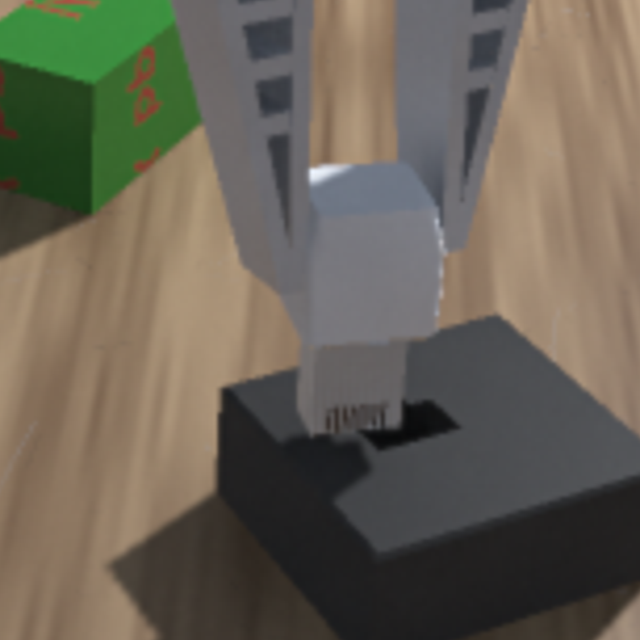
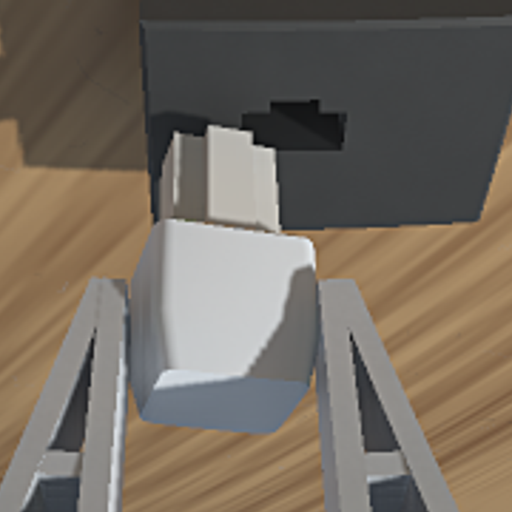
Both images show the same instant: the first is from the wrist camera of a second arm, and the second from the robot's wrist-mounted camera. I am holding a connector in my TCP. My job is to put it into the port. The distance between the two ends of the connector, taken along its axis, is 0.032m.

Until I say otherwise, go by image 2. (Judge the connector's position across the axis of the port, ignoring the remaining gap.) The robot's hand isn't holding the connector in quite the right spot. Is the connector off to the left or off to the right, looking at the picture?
It's off to the left.
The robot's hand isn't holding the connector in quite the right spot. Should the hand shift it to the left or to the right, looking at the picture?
It should shift it to the right.
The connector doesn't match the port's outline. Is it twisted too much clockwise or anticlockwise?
clockwise
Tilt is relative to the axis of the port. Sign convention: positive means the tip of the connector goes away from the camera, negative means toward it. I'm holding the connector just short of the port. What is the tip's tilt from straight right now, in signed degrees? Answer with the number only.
2
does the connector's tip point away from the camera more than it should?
yes
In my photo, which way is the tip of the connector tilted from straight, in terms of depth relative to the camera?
Away from the camera
